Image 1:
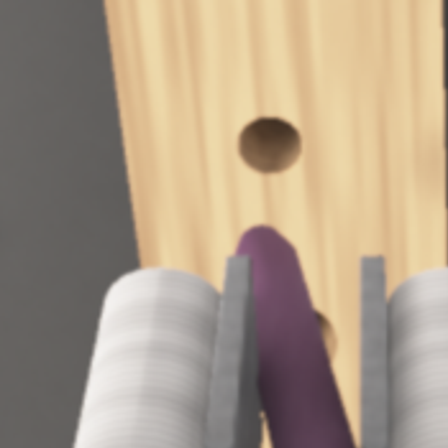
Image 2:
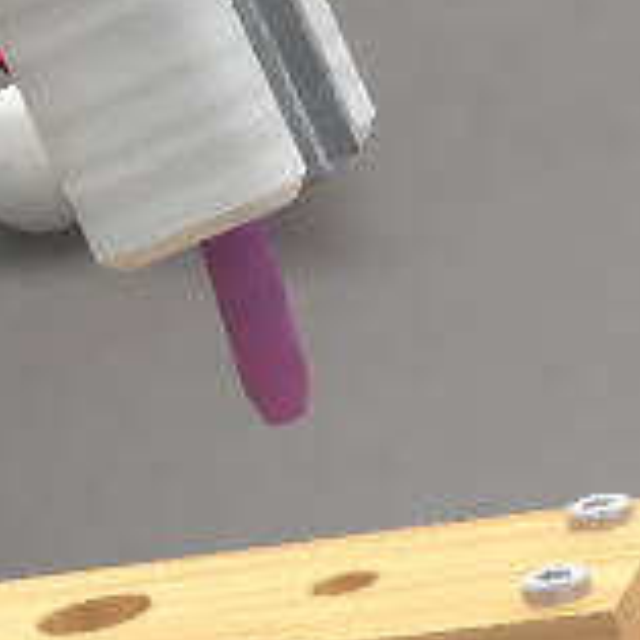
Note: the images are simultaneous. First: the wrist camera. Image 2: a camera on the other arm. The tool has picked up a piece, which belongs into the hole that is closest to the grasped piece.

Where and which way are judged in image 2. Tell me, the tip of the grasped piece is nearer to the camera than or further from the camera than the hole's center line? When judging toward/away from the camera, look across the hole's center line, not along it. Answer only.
further
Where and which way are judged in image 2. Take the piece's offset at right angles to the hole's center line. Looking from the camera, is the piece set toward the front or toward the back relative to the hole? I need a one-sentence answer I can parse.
It is set toward the back.
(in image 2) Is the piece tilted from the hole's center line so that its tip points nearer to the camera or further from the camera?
further
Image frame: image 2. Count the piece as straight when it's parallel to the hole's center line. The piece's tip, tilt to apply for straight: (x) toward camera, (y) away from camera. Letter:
x
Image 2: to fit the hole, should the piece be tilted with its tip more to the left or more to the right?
left
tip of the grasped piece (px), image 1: (260, 243)
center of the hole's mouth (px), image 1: (270, 146)
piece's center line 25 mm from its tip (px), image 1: (308, 427)
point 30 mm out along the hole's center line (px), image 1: (244, 328)
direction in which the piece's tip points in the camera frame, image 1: [-0.19, -0.43, 0.88]
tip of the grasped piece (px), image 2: (285, 414)
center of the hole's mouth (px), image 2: (343, 582)
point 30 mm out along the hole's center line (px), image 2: (266, 225)
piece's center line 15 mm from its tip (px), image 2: (235, 246)
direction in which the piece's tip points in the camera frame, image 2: [0.28, 0.83, 0.48]
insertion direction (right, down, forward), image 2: [0.22, 0.92, 0.32]
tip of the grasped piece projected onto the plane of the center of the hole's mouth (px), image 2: (322, 585)
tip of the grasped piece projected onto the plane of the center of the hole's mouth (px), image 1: (271, 164)
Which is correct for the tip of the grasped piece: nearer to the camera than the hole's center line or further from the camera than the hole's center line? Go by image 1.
further
